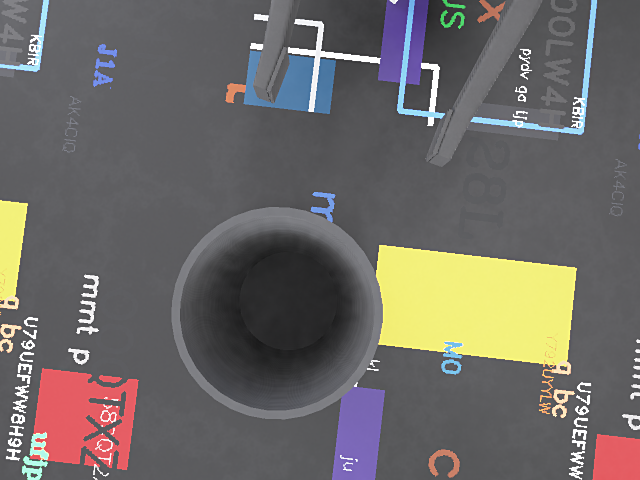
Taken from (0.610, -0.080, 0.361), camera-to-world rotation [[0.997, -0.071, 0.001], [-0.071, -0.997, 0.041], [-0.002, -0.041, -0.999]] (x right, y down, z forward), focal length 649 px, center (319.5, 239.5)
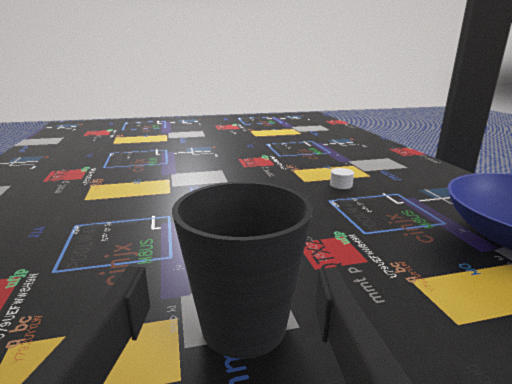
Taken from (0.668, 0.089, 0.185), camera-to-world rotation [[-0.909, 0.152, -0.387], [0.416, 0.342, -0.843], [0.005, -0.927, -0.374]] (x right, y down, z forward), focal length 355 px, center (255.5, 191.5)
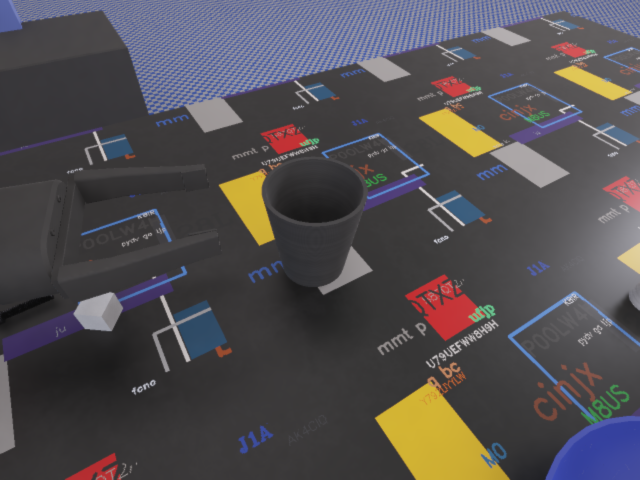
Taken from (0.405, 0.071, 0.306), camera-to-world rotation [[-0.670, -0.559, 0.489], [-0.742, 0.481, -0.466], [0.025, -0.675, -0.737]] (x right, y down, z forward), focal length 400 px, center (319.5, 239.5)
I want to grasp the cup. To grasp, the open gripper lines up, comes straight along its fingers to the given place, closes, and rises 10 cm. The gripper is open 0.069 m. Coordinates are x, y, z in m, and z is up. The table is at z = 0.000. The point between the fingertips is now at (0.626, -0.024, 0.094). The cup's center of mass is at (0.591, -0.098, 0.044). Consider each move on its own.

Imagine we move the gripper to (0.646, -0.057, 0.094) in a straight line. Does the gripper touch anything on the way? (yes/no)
no

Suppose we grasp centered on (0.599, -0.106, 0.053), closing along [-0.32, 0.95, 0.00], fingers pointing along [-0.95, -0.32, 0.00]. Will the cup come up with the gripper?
No.

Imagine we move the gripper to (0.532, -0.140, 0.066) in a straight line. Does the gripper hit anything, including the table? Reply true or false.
true

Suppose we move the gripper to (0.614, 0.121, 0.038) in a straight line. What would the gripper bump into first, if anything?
Nothing
